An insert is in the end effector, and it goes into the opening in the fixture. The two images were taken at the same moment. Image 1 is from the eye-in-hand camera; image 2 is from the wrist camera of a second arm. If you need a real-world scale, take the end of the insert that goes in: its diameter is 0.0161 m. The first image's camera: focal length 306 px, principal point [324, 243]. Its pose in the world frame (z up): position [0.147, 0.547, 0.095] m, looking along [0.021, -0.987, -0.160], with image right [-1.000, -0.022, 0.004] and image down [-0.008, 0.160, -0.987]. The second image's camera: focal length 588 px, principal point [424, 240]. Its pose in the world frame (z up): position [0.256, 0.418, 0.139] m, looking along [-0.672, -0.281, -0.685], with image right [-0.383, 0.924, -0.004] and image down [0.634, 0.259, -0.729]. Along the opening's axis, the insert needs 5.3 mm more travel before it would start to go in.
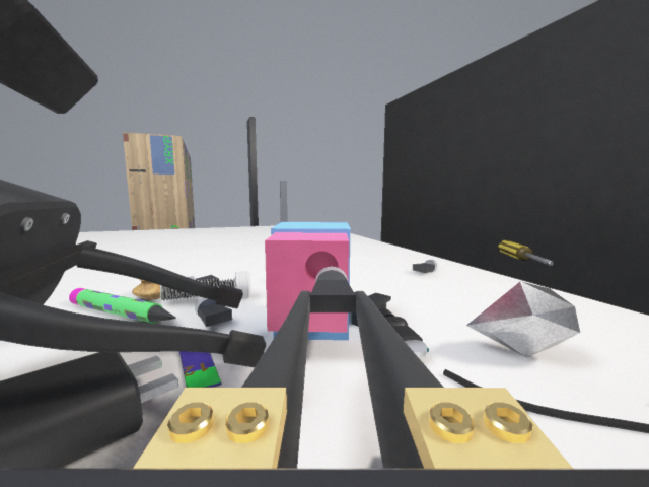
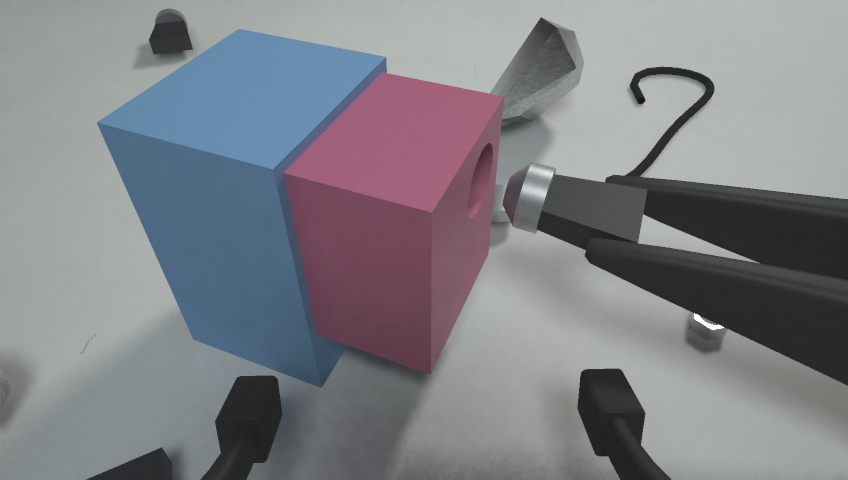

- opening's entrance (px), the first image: [321, 267]
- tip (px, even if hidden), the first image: [331, 279]
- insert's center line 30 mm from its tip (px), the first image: [332, 303]
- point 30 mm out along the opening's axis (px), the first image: [319, 283]
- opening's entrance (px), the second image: [480, 180]
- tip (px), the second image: [507, 190]
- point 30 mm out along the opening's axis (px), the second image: [613, 213]
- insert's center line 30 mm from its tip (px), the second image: [634, 226]
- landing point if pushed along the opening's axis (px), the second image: [486, 185]
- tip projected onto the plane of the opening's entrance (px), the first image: [331, 276]
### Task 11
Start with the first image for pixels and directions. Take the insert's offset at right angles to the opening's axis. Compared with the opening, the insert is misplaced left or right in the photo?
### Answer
Right
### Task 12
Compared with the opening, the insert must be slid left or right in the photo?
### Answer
Left
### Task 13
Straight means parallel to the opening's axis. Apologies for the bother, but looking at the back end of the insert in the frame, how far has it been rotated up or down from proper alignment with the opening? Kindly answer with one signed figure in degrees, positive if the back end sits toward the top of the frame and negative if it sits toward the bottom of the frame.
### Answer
-4°
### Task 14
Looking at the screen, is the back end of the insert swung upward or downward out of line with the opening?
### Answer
downward
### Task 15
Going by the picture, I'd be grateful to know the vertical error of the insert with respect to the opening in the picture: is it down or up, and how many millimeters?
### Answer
Down, 4.9 mm
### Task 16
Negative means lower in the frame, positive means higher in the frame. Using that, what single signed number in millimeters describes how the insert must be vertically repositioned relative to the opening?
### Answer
+4.9 mm
